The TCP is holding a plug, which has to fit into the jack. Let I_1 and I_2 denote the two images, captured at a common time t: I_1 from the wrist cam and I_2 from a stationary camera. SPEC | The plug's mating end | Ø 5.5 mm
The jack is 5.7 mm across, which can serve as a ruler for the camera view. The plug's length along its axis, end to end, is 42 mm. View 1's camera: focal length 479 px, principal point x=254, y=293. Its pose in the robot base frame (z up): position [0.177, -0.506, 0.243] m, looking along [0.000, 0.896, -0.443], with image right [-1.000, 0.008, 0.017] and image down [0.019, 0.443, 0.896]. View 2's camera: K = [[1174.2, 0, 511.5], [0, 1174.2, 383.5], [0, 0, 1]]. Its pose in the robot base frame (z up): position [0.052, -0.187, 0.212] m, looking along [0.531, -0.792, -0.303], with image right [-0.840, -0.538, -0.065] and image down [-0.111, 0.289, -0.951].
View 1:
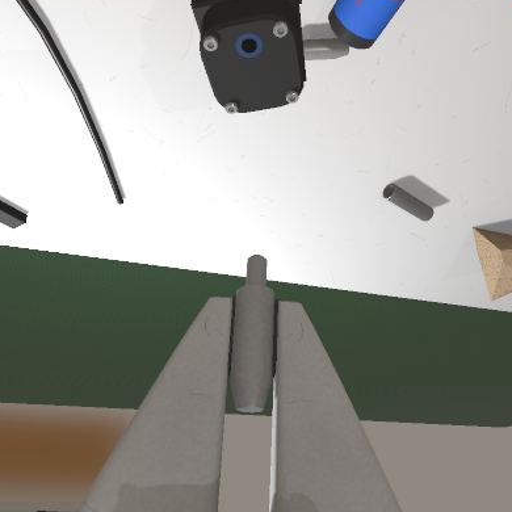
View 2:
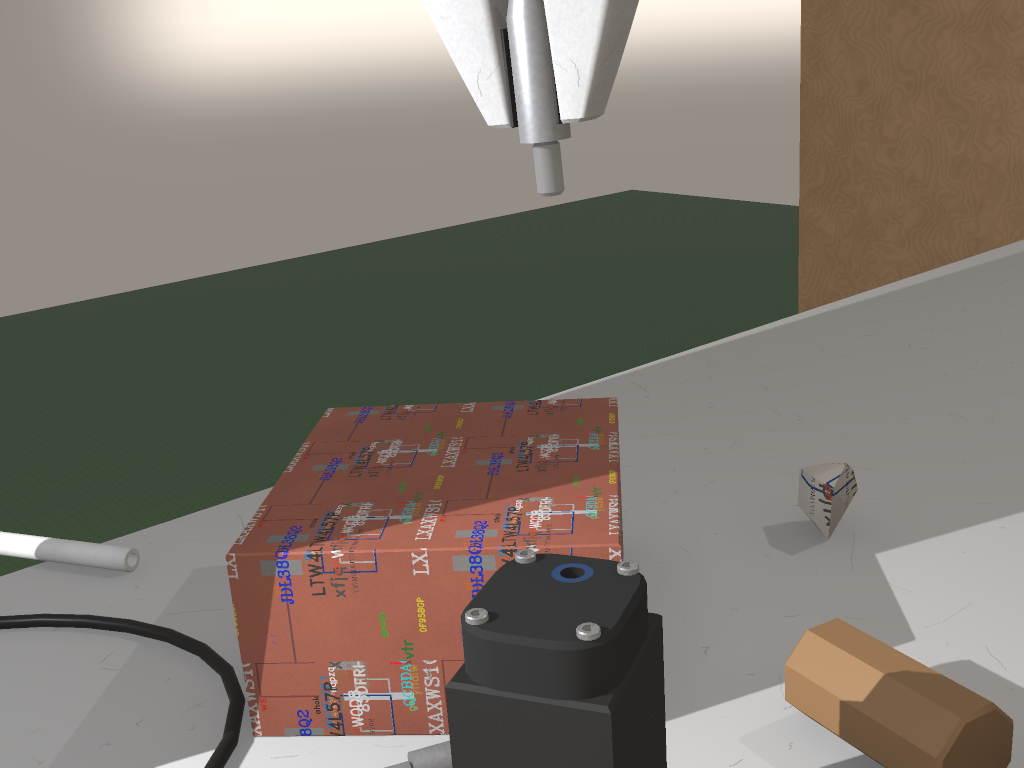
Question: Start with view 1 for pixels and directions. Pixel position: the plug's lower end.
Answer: x=257, y=258
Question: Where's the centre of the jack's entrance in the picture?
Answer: x=249, y=45
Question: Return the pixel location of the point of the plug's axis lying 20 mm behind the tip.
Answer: x=253, y=324
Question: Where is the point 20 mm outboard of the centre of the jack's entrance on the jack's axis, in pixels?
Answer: x=249, y=85
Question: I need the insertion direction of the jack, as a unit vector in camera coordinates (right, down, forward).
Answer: [-0.02, -0.90, 0.44]
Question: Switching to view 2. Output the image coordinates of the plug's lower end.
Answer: x=551, y=195
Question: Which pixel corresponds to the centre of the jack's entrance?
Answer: x=572, y=572
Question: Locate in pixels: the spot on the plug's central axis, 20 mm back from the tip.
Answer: x=540, y=94
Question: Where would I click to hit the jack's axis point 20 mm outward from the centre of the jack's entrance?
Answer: x=567, y=491
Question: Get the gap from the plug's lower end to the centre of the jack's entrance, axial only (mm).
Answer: 85.9 mm
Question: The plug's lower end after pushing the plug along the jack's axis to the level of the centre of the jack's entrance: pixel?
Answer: x=572, y=577
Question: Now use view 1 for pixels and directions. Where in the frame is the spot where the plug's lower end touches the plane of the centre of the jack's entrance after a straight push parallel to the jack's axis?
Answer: x=252, y=50
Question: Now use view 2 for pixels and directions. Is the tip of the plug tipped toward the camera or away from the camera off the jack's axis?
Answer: Toward
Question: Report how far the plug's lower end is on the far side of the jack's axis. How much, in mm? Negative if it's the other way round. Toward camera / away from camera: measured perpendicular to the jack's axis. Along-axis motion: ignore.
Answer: -2.2
